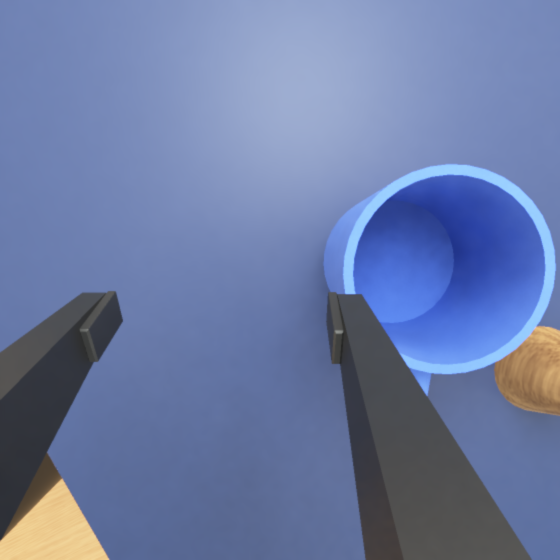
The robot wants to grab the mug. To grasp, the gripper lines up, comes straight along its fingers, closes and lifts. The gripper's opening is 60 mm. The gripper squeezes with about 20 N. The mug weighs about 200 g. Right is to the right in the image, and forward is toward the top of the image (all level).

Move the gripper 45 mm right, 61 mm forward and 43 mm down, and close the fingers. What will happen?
The fingers miss it, and close on air.

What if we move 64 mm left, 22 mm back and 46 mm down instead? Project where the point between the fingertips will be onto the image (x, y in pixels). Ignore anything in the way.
(86, 341)

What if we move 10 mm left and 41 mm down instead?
(215, 290)

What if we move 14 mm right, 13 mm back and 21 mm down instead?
(275, 335)

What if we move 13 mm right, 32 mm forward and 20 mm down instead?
(270, 200)

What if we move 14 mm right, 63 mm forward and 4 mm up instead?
(271, 73)

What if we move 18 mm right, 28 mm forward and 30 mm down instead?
(284, 215)

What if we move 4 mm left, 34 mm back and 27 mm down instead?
(224, 388)
